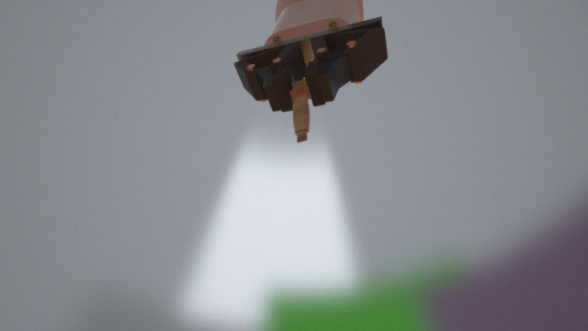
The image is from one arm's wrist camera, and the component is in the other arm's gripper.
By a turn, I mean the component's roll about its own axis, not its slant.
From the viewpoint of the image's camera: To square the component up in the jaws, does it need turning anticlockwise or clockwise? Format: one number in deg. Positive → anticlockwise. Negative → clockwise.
-1.2
